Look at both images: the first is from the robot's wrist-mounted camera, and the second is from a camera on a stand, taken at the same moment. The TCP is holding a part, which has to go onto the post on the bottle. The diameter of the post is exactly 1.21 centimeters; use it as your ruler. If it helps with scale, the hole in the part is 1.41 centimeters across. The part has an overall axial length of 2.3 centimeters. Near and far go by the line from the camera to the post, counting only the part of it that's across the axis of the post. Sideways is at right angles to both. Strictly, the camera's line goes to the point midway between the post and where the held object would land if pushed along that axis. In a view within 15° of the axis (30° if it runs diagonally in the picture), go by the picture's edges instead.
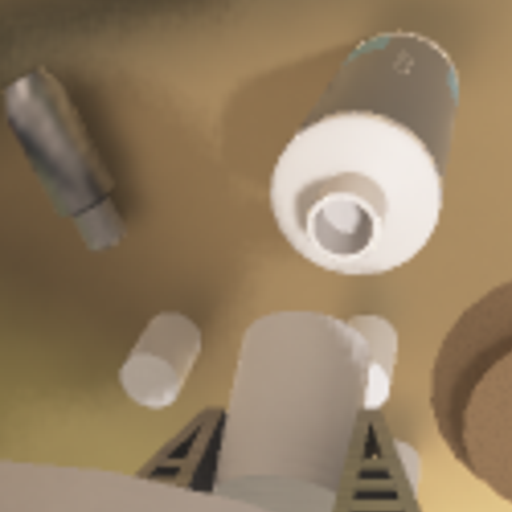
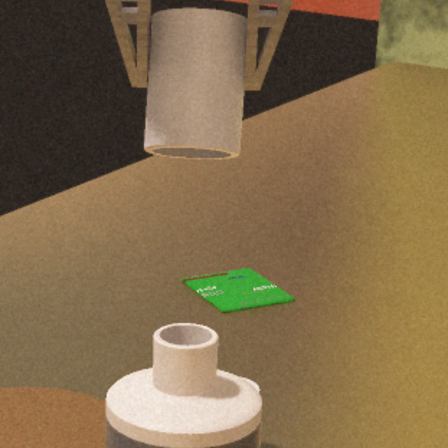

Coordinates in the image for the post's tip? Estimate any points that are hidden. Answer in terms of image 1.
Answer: x=343, y=227
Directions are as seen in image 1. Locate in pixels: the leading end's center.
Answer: x=306, y=349
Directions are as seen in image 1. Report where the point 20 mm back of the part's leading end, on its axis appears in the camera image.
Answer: x=285, y=484
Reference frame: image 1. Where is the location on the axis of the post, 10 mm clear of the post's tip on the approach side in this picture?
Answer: x=333, y=253
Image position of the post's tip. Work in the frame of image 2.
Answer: x=185, y=335
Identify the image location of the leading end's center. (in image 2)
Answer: x=191, y=153
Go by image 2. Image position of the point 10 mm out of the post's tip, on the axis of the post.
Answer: x=187, y=285
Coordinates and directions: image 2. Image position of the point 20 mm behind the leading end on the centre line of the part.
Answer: x=199, y=39
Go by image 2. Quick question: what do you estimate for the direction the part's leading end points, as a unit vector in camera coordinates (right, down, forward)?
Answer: [-0.06, 0.99, 0.09]
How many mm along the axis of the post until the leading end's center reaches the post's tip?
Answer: 34.1 mm
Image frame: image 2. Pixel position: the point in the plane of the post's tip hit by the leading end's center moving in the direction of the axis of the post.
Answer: x=186, y=329
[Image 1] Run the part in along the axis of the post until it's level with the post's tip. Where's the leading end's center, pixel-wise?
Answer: x=344, y=243
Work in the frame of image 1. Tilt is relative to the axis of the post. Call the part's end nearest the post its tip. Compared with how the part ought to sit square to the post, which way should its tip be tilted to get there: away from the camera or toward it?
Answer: Away from the camera
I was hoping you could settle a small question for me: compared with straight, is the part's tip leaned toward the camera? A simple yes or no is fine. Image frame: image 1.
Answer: Yes
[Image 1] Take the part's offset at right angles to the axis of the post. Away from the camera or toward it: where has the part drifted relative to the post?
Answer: Away from it
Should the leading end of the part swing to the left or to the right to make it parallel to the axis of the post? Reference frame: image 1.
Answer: Right
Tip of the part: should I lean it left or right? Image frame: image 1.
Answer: Right.
